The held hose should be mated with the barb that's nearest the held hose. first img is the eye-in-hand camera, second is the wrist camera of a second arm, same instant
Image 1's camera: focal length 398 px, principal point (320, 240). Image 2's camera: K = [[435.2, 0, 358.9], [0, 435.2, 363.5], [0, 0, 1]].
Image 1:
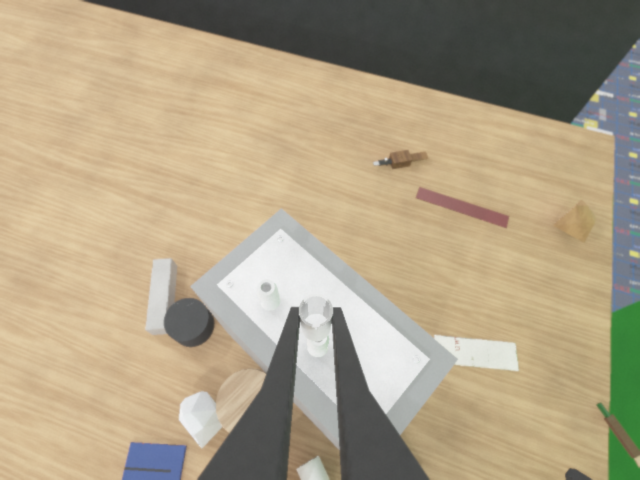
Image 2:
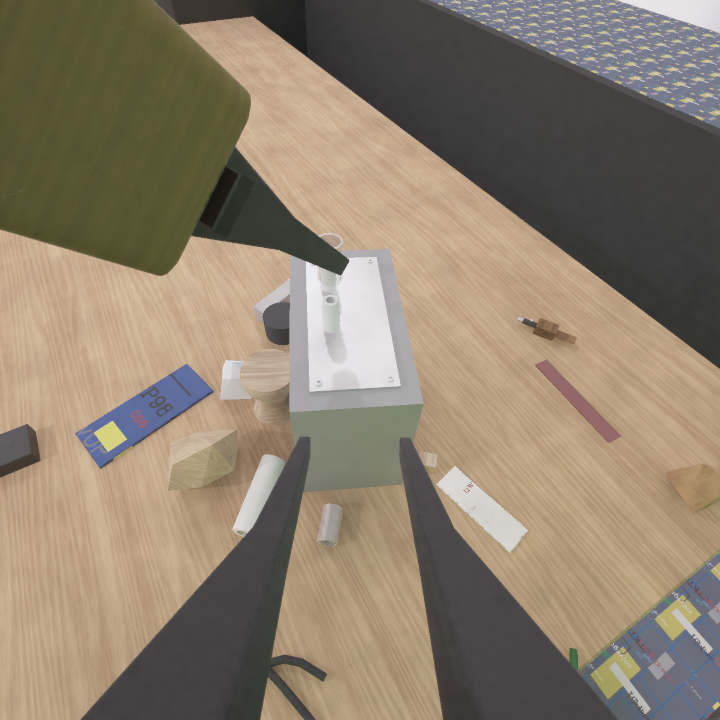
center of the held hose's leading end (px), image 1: (316, 326)
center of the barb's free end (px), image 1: (318, 336)
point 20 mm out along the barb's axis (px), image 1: (318, 326)
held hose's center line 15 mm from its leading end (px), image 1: (315, 317)
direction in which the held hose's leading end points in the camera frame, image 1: [-0.01, 0.46, 0.89]
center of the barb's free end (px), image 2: (330, 300)
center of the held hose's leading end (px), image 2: (330, 278)
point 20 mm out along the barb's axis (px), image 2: (329, 274)
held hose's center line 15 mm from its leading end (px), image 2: (329, 257)
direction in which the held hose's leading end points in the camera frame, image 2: [-0.03, 0.62, 0.78]
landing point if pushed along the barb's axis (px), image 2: (330, 298)
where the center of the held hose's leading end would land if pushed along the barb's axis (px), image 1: (315, 334)
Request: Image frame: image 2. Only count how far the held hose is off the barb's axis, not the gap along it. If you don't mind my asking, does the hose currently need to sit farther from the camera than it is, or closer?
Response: closer
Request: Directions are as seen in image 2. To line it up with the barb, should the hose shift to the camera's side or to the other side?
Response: the camera's side
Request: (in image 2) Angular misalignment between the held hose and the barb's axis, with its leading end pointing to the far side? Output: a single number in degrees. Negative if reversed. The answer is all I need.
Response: 0
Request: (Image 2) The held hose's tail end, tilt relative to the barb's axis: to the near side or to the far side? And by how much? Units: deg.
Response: 0 degrees
